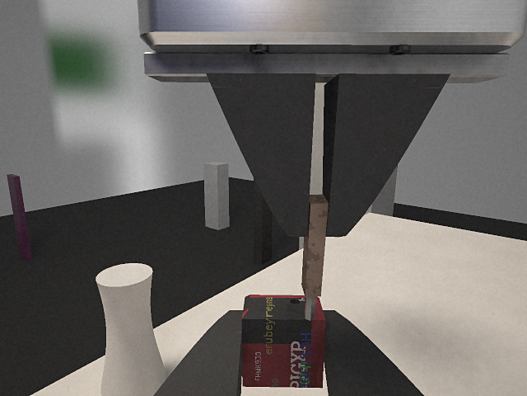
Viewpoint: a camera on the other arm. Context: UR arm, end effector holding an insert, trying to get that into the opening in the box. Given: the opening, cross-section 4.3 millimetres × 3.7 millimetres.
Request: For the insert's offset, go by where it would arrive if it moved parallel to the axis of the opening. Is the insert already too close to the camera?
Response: Yes
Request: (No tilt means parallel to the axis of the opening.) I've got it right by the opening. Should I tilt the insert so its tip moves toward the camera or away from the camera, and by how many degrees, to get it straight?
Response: Tip toward the camera, 13°
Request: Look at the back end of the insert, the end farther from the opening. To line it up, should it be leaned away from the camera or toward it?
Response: Away
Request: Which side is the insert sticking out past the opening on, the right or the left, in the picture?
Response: right
